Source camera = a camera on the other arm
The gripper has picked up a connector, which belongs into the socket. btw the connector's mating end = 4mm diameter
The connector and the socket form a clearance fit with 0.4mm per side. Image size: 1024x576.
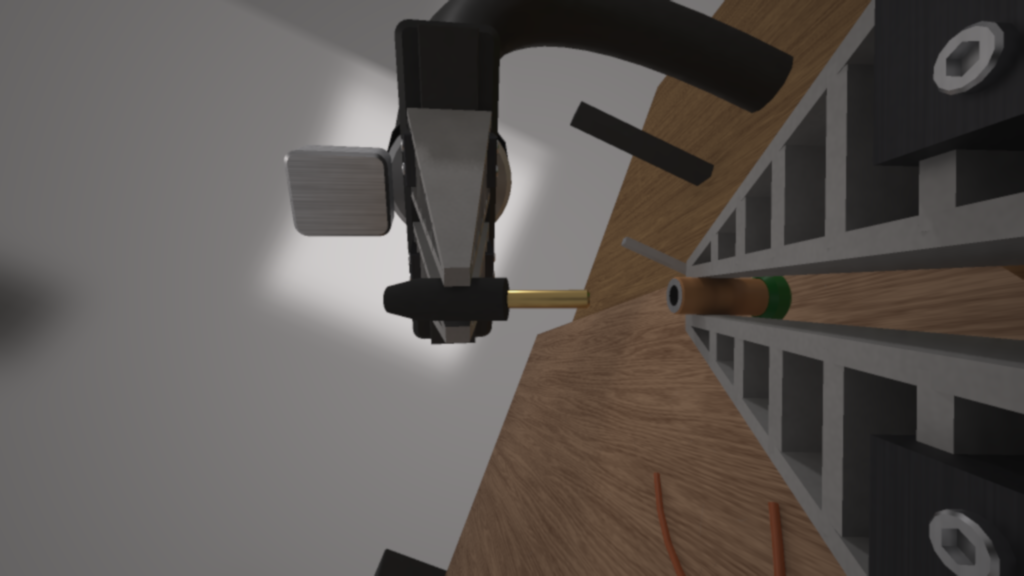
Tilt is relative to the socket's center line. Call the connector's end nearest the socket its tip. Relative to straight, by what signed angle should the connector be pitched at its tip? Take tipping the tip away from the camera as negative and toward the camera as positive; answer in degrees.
-13°
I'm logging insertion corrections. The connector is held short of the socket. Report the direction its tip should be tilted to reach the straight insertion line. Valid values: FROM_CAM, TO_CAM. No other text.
FROM_CAM
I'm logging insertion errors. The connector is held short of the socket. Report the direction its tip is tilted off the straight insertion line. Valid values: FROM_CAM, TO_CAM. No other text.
TO_CAM
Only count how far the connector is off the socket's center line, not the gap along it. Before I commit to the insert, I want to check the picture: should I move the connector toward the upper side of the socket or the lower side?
Move it toward the upper side in the picture.
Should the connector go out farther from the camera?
Yes
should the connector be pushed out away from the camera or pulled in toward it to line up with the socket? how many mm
pushed out away from the camera, 2.9 mm
